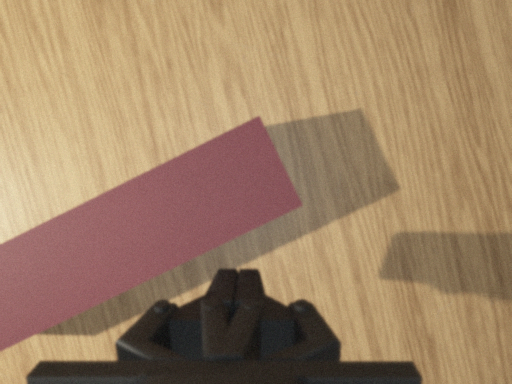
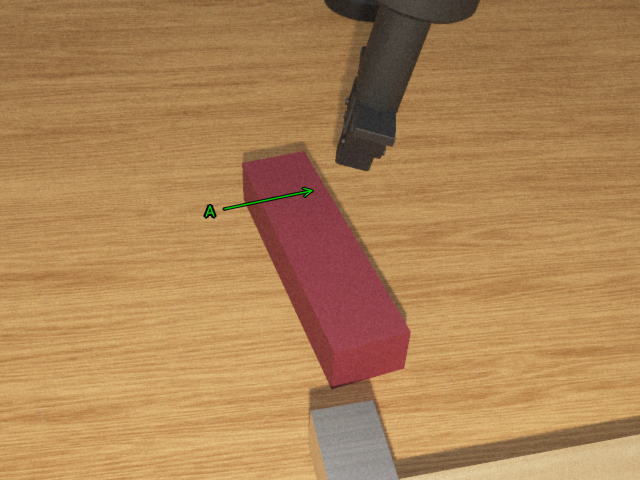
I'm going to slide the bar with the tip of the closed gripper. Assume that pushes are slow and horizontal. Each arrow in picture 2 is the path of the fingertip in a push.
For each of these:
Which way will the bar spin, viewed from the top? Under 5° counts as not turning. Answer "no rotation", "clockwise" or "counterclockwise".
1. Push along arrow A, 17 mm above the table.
clockwise
